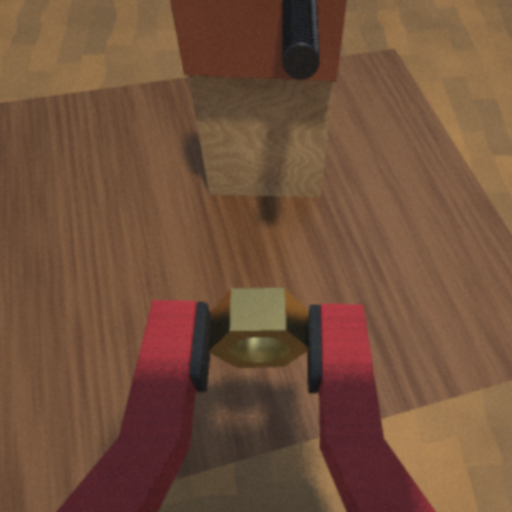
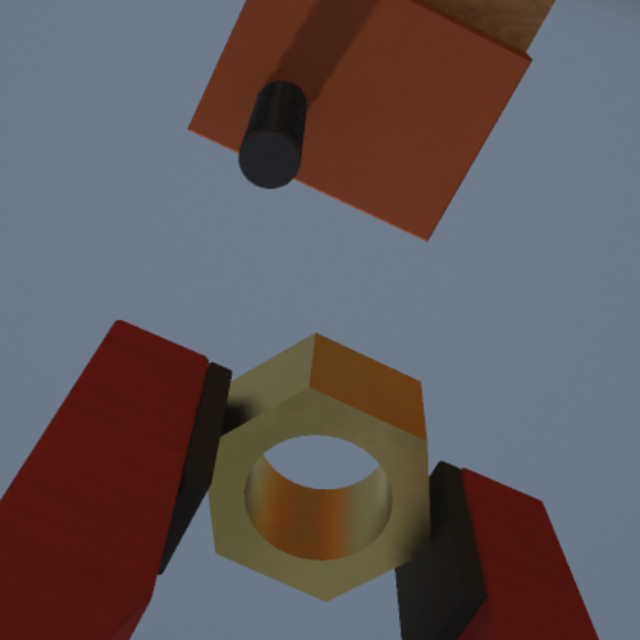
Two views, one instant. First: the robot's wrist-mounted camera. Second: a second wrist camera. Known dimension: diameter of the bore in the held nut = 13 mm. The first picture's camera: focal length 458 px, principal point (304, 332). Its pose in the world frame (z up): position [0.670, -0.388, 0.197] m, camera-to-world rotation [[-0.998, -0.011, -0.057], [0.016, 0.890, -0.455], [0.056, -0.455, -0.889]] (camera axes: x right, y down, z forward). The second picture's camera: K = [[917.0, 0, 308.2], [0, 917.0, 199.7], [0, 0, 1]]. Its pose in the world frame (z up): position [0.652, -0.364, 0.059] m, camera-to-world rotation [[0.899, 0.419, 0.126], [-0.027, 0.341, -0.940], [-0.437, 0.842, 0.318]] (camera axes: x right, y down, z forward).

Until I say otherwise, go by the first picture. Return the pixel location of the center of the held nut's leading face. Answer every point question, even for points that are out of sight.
(259, 309)

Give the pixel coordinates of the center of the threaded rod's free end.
(301, 62)

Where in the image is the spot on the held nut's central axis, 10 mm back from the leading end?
(259, 349)

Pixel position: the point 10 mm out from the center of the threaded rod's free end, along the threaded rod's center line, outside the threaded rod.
(301, 83)

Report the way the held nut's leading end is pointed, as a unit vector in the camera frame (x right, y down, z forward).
[-0.05, -0.89, 0.45]

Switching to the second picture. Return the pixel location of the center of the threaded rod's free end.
(269, 160)

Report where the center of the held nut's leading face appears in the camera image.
(323, 433)

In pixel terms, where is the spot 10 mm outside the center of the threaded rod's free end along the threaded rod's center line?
(265, 177)

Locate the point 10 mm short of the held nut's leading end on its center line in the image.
(318, 497)

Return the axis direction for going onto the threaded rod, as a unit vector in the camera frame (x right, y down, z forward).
[0.03, -0.34, 0.94]

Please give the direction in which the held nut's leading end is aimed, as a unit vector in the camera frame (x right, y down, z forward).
[0.06, -0.32, 0.94]

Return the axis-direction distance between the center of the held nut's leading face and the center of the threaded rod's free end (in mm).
85.0 mm

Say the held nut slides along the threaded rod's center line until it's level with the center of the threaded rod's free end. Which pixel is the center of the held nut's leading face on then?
(329, 166)

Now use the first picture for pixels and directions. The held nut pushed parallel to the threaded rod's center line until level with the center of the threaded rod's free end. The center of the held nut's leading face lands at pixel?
(267, 73)

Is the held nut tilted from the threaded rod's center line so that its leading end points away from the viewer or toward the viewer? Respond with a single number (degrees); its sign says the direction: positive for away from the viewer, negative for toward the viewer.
-0.1

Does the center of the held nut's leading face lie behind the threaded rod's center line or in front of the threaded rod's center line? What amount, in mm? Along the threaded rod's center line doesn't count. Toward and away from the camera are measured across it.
Behind, 3.7 mm

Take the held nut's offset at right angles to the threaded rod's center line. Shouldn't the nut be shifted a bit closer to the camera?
Yes
